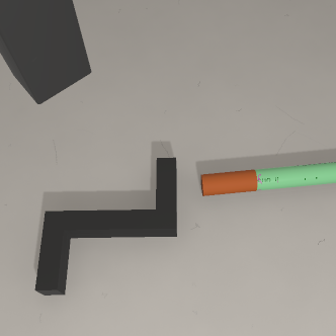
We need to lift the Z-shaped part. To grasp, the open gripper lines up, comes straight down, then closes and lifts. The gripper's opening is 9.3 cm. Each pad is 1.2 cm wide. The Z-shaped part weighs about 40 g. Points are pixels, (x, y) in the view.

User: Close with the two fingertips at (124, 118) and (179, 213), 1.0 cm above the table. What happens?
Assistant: A finger hits the Z-shaped part on the way in.
